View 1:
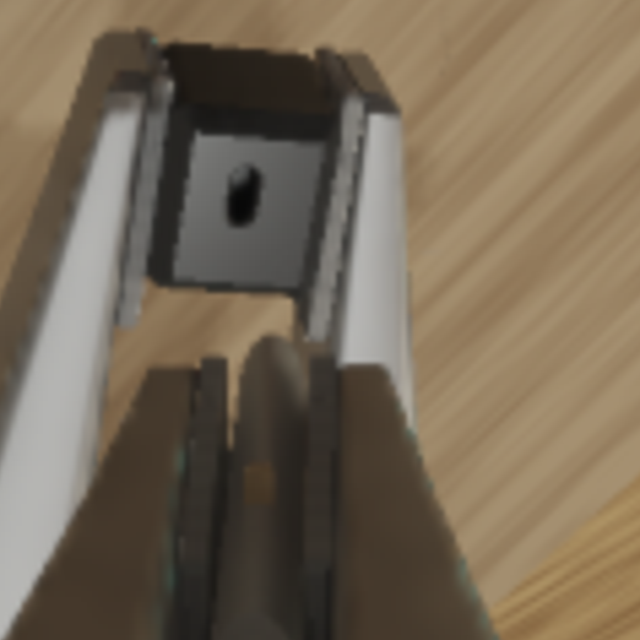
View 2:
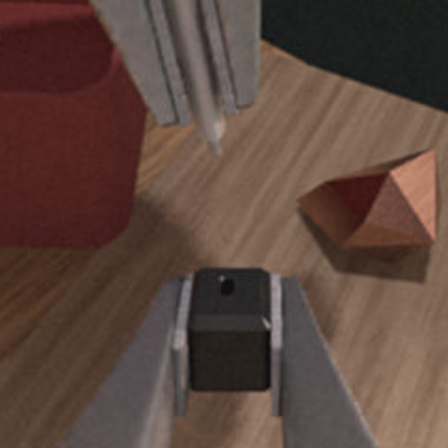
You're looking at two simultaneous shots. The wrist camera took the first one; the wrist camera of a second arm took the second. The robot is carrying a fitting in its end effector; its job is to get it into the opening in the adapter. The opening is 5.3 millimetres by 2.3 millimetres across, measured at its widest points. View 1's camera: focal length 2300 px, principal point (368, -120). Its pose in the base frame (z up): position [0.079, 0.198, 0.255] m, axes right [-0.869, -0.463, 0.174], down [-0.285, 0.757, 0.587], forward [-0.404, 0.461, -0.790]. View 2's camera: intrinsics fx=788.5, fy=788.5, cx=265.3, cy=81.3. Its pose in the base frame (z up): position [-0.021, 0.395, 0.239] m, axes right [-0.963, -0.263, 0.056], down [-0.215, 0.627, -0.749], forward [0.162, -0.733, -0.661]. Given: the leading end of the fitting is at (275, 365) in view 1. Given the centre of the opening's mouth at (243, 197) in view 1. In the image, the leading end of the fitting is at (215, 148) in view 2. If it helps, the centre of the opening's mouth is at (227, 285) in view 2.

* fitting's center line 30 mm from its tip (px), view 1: (259, 638)
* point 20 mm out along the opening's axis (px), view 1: (277, 309)
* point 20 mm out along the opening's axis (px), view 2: (224, 192)
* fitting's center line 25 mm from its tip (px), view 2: (184, 14)
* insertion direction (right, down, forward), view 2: [0.00, 0.92, 0.40]
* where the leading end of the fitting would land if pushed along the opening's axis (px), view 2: (219, 285)
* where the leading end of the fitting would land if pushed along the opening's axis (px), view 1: (226, 195)
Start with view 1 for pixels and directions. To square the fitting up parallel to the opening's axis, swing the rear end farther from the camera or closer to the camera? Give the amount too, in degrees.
0°
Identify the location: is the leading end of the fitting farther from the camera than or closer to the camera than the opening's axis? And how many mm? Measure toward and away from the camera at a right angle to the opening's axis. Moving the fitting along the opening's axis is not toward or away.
closer, 0.6 mm
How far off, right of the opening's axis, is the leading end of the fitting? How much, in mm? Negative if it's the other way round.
-1.3
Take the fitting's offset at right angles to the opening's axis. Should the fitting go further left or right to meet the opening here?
right
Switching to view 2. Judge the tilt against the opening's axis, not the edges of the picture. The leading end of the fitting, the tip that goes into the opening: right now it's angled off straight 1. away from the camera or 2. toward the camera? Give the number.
1
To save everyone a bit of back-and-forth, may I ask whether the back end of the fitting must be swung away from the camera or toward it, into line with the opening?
Away
